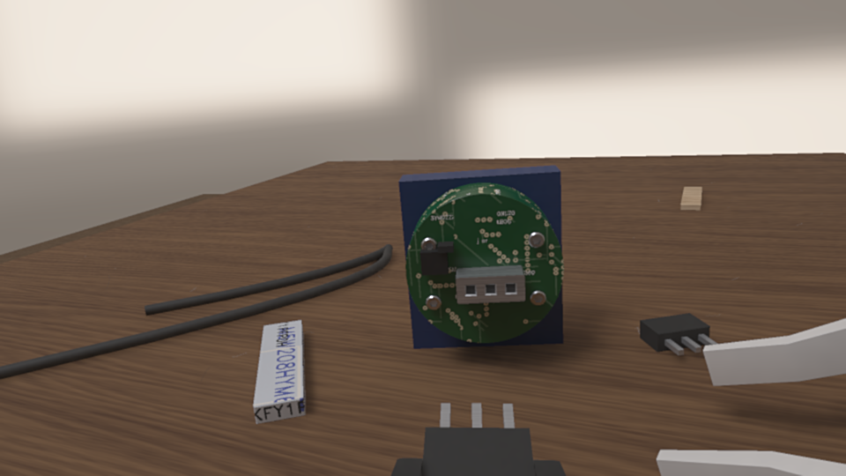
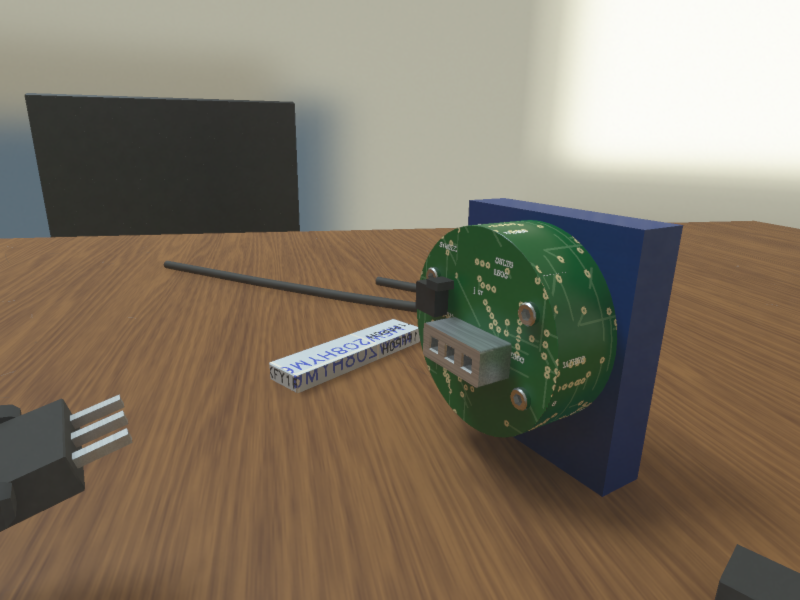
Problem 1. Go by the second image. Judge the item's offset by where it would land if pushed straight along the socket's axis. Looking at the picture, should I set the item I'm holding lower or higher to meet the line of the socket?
lower
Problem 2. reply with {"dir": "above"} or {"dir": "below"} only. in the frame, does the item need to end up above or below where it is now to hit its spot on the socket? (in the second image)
{"dir": "below"}
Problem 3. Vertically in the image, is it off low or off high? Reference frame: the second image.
High
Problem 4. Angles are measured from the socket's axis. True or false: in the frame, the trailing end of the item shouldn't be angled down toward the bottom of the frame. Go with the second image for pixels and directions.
True
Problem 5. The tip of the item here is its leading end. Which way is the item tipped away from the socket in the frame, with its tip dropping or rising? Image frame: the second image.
rising
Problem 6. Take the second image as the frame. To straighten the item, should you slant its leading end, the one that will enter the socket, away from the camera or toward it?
away
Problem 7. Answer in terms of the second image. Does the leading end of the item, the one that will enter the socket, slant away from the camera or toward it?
toward
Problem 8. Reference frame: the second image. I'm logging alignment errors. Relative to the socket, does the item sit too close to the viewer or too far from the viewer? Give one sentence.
It sits too far from the viewer.
